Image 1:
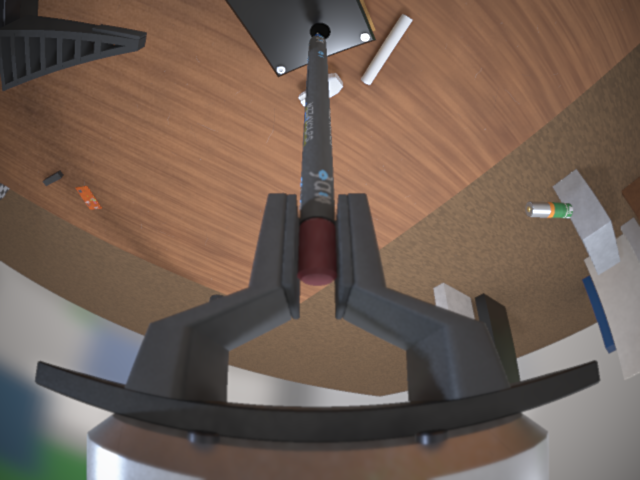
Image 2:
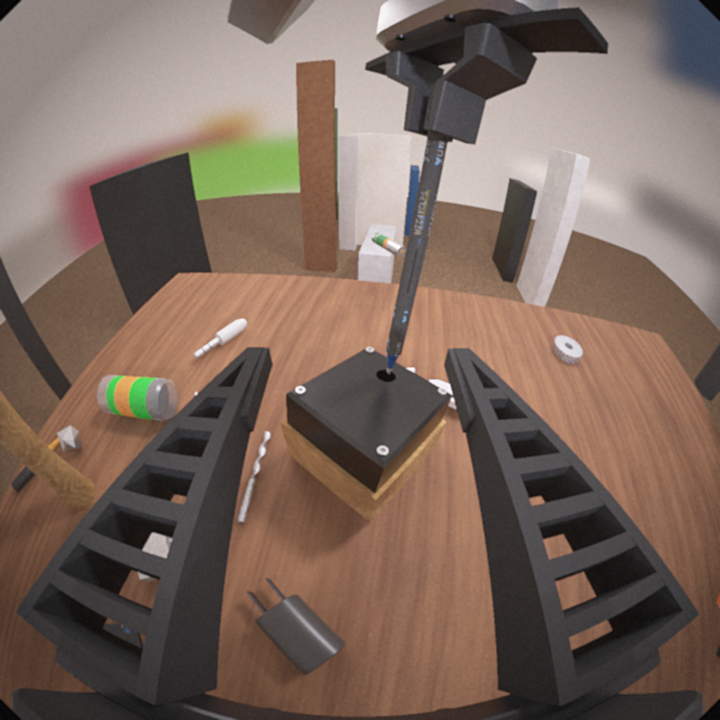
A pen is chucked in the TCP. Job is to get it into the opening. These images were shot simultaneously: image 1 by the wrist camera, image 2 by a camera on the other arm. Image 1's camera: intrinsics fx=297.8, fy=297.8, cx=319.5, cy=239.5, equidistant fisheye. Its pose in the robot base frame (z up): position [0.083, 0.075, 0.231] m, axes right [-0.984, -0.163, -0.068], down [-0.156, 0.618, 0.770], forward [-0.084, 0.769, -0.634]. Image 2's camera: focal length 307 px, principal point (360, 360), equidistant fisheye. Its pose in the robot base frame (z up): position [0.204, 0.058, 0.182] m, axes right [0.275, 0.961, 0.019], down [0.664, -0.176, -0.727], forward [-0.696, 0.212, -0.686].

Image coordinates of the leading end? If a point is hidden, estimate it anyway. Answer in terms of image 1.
(317, 33)
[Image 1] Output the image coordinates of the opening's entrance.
(320, 31)
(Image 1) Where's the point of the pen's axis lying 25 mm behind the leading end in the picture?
(317, 50)
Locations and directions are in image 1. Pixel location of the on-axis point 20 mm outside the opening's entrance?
(320, 44)
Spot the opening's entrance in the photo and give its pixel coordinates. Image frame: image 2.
(385, 375)
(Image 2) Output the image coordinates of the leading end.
(388, 373)
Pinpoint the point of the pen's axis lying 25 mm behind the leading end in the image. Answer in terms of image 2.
(397, 336)
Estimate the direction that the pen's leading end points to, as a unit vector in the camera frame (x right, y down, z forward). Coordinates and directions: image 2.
[-0.13, 0.81, 0.58]
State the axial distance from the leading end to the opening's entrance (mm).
3.0
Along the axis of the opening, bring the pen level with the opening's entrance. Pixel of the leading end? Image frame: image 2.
(387, 377)
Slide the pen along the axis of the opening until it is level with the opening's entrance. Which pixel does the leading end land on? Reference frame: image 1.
(317, 32)
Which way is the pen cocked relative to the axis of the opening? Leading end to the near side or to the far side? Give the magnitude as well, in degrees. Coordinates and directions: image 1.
0.0°
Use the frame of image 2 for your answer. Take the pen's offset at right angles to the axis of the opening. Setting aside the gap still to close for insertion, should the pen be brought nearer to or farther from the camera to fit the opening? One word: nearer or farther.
farther
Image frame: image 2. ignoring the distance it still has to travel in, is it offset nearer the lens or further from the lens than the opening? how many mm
nearer the lens, 0.9 mm
